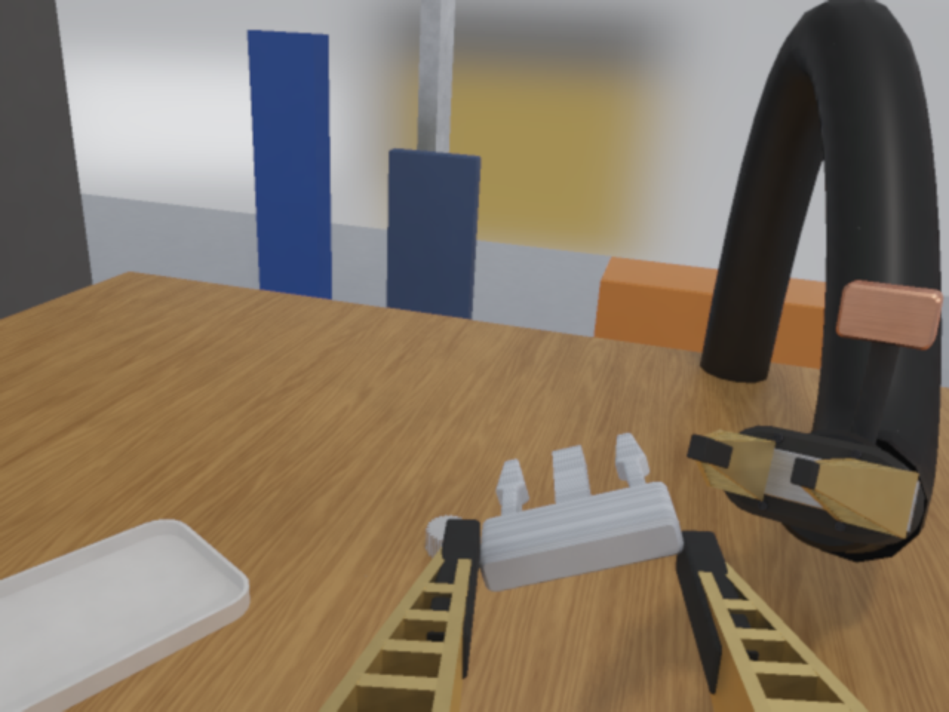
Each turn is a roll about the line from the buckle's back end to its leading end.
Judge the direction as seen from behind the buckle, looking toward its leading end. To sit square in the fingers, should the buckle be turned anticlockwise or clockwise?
clockwise
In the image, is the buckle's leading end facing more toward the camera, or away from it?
away
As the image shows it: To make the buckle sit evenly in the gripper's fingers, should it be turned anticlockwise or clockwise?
clockwise
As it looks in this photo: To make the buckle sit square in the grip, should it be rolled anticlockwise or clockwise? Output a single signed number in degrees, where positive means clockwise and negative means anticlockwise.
17
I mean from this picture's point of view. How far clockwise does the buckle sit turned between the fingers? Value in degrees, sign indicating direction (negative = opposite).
-17
